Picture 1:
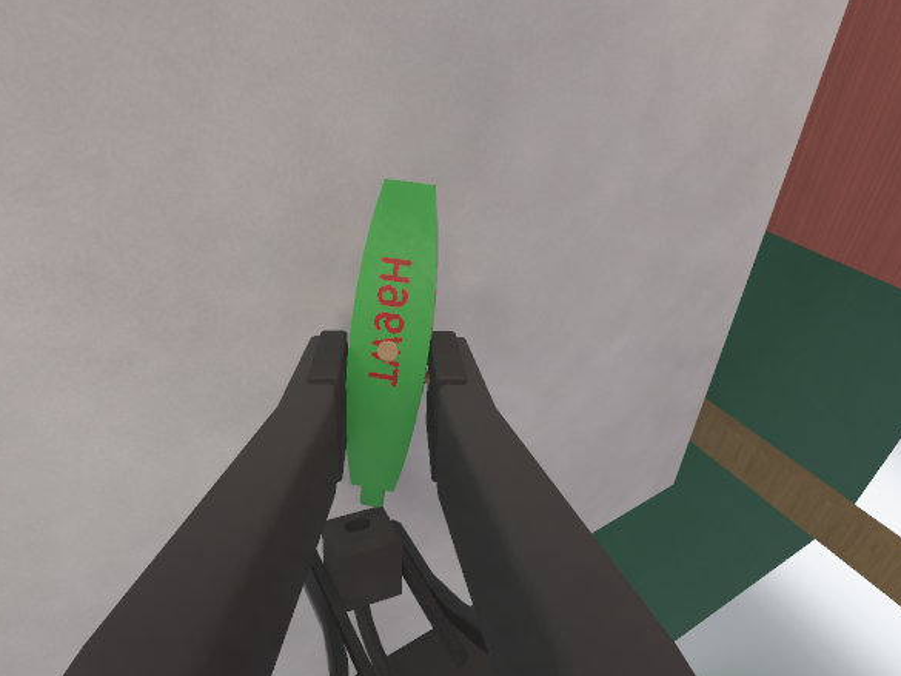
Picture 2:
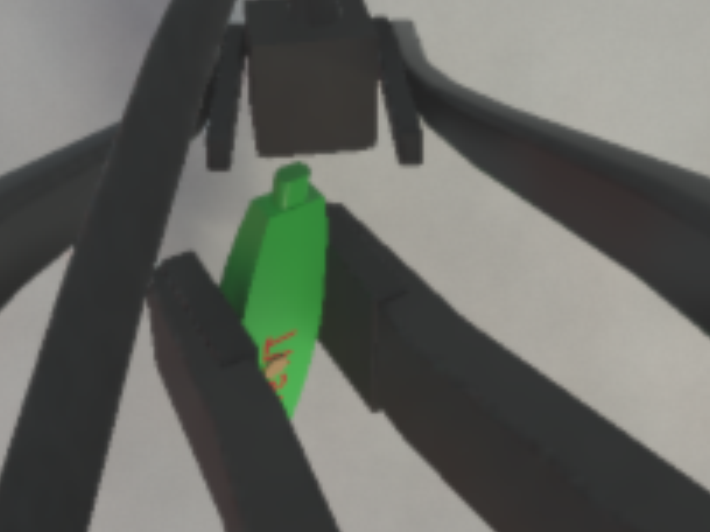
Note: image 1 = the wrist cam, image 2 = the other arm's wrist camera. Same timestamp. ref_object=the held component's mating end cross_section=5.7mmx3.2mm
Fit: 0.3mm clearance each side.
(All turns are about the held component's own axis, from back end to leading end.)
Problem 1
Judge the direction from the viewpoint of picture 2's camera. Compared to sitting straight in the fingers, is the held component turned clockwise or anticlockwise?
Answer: anticlockwise
